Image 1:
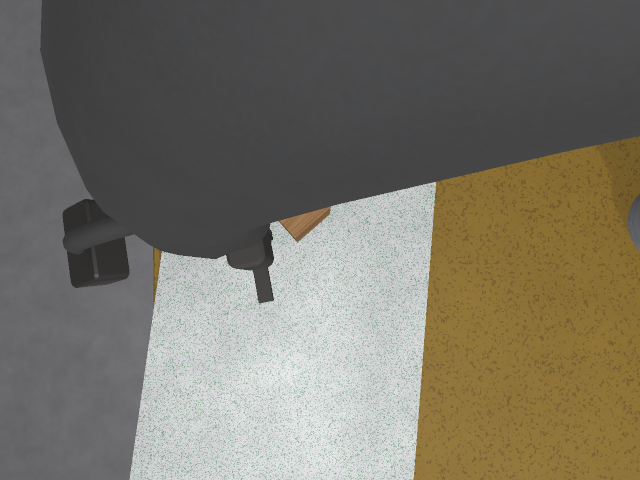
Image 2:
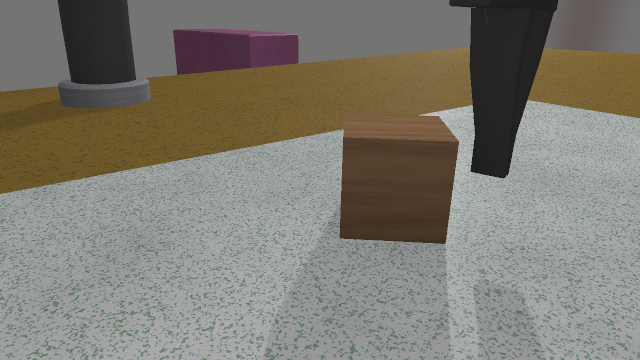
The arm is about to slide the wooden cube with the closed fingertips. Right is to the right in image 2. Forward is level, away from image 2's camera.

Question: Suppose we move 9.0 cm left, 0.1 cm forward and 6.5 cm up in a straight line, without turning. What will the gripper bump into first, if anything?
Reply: The wooden cube
